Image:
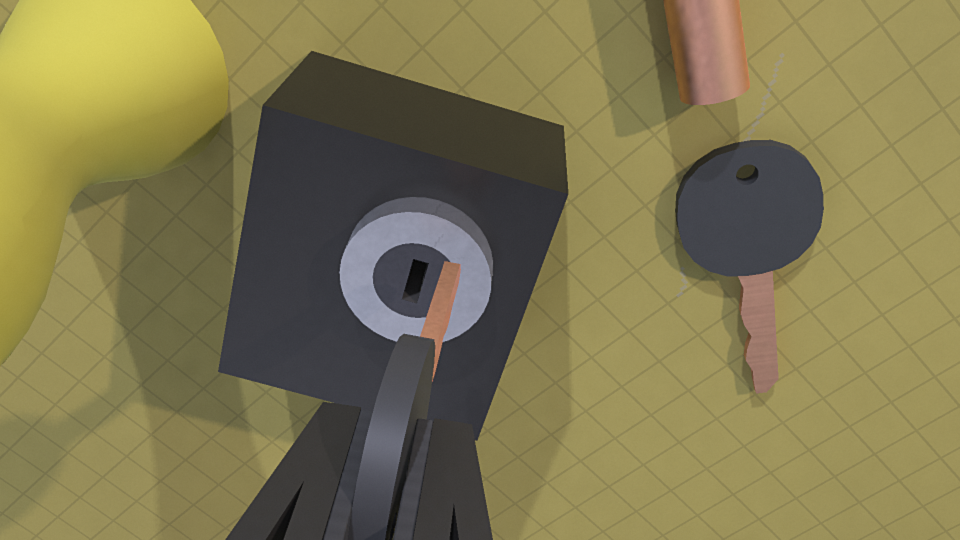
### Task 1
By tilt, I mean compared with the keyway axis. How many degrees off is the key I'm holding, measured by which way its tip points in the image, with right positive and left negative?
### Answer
3°
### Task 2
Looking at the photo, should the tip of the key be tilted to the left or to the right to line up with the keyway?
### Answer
To the left.
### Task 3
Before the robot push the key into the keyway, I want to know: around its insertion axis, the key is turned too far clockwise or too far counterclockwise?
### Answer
Too far counterclockwise
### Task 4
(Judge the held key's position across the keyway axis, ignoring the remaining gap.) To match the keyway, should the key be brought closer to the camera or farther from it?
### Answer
Farther
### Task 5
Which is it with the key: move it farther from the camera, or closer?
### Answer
Move it farther from the camera, 7 mm.
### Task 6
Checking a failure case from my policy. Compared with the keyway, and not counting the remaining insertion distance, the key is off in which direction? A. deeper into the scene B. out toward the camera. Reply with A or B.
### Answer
B
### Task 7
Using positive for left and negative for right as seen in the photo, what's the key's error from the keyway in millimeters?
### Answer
-5 mm
